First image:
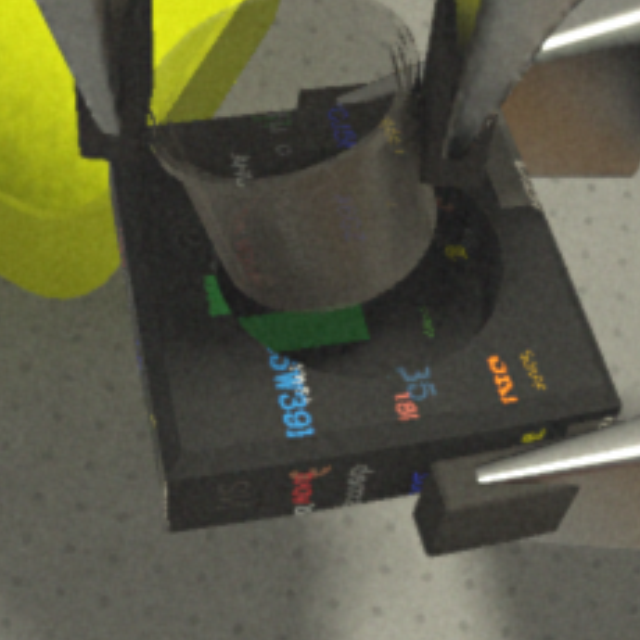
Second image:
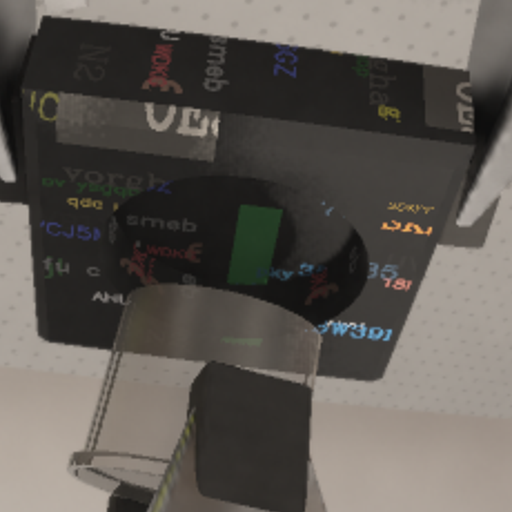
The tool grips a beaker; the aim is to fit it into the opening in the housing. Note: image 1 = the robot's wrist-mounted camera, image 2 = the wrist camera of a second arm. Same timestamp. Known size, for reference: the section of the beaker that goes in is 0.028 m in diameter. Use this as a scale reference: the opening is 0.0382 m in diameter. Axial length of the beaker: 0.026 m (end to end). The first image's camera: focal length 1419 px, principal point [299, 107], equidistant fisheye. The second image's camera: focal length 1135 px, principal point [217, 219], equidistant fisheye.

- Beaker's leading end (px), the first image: [327, 225]
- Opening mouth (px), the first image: [358, 255]
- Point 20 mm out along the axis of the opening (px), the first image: [374, 152]
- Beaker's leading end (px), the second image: [223, 322]
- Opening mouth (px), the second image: [233, 264]
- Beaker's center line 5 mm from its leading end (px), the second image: [216, 355]
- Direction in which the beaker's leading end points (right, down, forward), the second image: [0.21, -0.90, 0.37]
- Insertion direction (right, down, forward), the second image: [0.09, -0.78, 0.62]
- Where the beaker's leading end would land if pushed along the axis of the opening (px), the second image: [227, 283]
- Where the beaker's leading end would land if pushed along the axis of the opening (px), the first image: [323, 258]
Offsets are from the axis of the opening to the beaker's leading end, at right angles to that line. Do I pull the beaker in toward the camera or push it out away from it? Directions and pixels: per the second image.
Pull it in toward the camera, 4.6 mm.
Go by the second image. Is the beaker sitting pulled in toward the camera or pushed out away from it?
Pushed out away from the camera, 4.6 mm.
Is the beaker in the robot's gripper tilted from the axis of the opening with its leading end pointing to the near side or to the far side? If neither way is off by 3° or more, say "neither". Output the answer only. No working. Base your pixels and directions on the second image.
Near side
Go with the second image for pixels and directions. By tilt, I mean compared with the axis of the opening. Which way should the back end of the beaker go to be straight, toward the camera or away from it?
Toward the camera, by 16°.
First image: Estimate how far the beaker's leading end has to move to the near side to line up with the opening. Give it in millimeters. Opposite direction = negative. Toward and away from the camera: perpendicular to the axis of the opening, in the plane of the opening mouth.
-1.2
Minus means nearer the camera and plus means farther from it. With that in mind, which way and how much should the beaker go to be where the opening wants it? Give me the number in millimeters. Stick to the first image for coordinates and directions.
+1.2 mm
